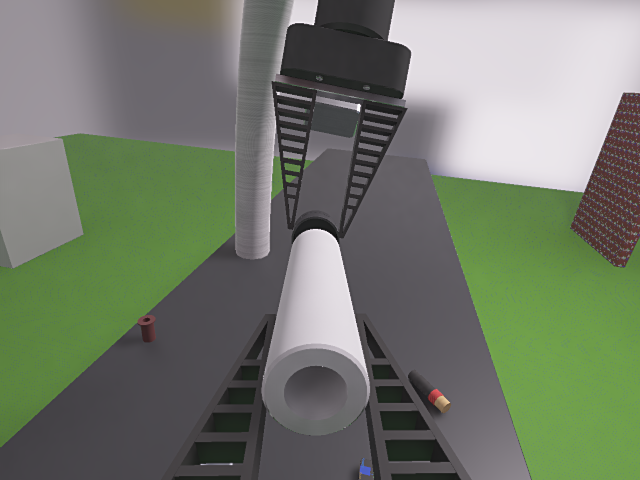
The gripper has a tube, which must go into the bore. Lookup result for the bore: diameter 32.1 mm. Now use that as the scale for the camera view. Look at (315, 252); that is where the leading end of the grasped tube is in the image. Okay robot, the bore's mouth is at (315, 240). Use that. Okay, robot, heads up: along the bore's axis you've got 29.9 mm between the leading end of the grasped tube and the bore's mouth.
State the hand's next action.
It's lined up and straight, so push it straight in.
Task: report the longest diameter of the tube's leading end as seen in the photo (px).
49
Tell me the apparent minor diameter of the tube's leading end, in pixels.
46
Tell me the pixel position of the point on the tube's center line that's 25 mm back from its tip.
(315, 265)
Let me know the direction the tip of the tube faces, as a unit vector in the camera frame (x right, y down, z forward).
[-0.02, -0.27, 0.96]
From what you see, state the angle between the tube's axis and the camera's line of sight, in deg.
18
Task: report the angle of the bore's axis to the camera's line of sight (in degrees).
16
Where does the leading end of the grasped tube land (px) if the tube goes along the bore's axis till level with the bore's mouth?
(315, 240)
